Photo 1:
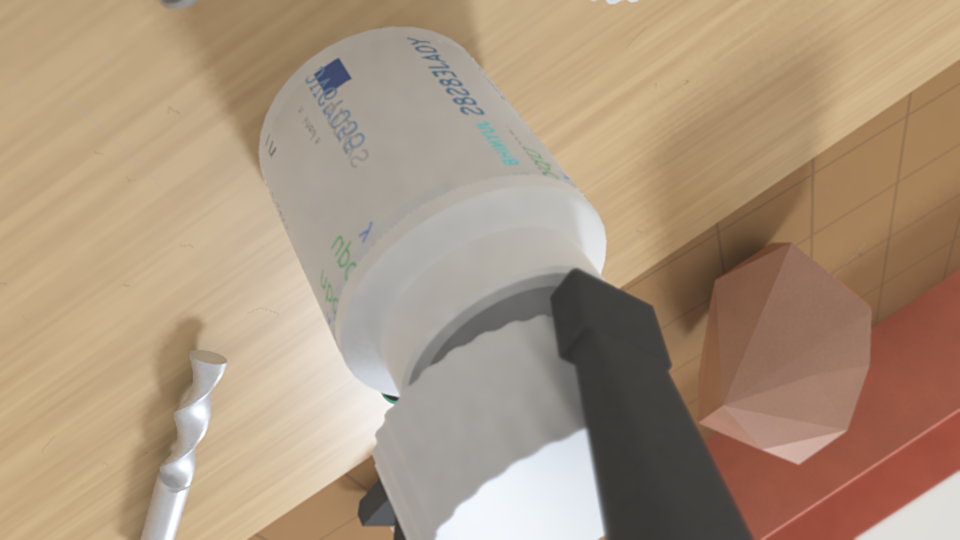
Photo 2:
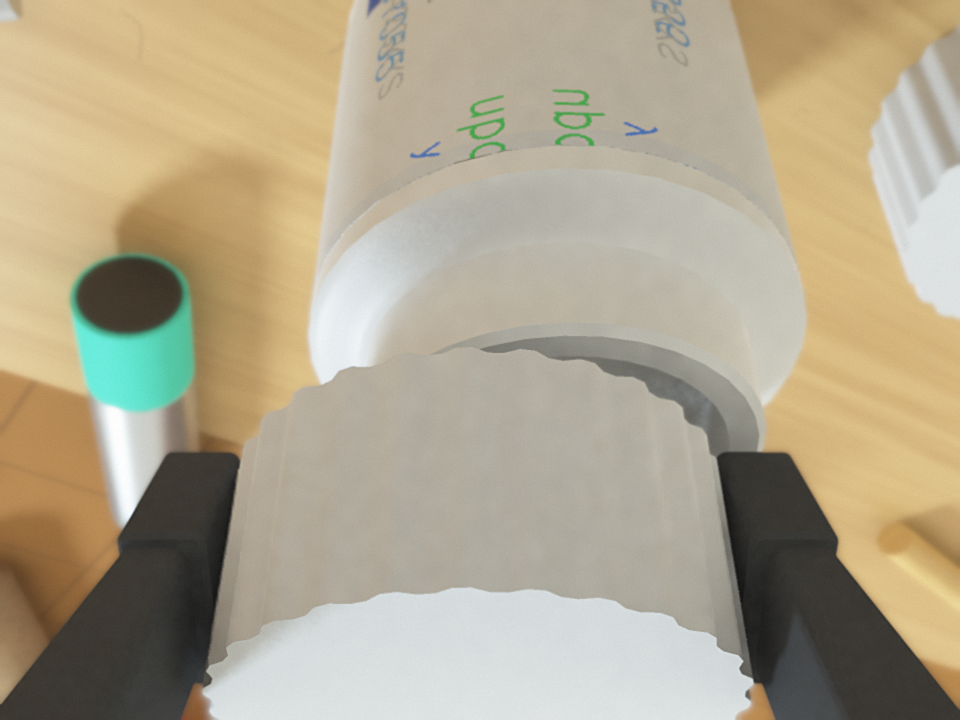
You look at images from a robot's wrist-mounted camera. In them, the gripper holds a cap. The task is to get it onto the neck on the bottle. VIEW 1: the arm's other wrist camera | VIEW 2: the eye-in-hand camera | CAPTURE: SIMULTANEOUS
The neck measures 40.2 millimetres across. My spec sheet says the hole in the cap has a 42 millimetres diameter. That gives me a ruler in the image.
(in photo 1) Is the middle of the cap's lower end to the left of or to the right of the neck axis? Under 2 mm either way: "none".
Left
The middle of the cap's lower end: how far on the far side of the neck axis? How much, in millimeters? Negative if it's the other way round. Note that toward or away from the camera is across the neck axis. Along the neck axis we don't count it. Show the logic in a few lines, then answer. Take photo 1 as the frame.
Photo 1: leading end at (497, 407), neck at (513, 355)
Photo 2: leading end at (478, 495), neck at (561, 459)
Let g be the gap along the axis, d the offset away from photo 1's camera, and s the offset to the right in photo 1
s ≈ -6.8 mm
In photo 1 it looks 6.2 mm out along the axis: 0.86 g + 0.51 d + 0.01 s = 6.2
In photo 2 it looks -8.2 mm across the axis (right is positive): -0.69 d + 0.72 s = -8.2
Solving: g = 4.4 mm, d = 4.8 mm
Answer: 4.8
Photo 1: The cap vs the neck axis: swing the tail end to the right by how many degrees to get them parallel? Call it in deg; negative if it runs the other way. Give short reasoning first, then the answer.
Leading end at (497, 407)
20 mm back along its center line: (553, 506)
If it were straight, that would be at (553, 506)
The difference has a component of 0.0 px to the right
At about 6.38 px/mm, that's 0.0 / 6.38 = 0.0 mm
Its tail end leans asin(0.0 / 20) = 0° that way
Answer: 0
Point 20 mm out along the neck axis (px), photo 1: (570, 450)
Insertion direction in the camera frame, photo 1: [-0.42, -0.67, 0.61]
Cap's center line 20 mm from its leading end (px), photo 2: (478, 700)
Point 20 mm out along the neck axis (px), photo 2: (572, 651)
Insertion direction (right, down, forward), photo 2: [0.00, -0.78, 0.62]
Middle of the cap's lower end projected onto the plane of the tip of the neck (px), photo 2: (477, 456)
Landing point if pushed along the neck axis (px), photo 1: (486, 388)
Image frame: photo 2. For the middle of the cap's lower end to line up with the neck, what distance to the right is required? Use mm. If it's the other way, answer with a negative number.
8.2
